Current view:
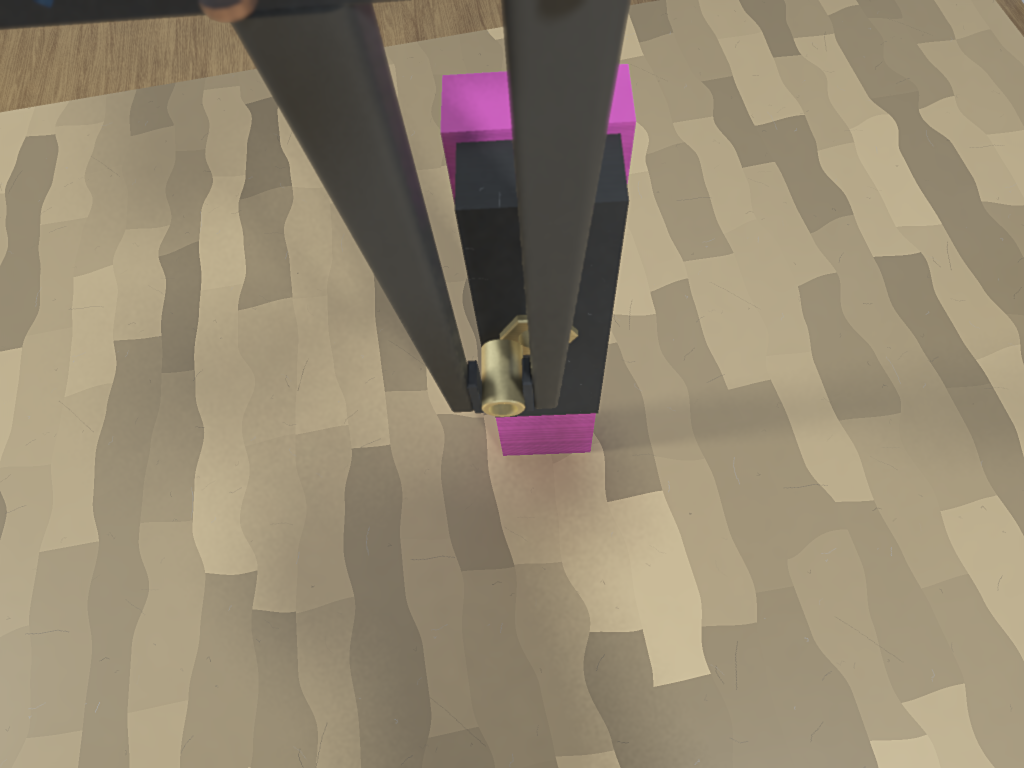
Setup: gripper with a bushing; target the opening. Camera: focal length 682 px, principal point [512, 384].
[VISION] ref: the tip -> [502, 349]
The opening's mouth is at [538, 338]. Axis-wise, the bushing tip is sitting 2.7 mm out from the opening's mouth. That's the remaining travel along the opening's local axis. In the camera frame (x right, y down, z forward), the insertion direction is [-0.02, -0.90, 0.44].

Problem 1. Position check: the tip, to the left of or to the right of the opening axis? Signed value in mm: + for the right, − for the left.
-9.4
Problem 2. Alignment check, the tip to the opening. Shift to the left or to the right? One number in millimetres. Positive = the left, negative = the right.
-9.4
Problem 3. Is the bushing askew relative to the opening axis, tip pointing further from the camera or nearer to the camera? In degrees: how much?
2° nearer
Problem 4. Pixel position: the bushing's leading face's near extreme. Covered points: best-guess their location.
[501, 339]
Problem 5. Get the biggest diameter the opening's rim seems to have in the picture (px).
41
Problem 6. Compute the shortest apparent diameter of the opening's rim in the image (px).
21
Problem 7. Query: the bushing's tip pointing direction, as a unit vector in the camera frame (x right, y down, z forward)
[-0.03, -0.91, 0.41]
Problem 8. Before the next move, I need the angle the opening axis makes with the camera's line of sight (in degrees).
60
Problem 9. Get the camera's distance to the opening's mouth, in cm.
17.4 cm
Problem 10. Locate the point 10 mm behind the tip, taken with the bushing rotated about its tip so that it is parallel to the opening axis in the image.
[502, 384]
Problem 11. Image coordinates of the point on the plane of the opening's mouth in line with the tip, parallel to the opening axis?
[501, 339]
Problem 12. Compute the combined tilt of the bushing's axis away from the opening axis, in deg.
2
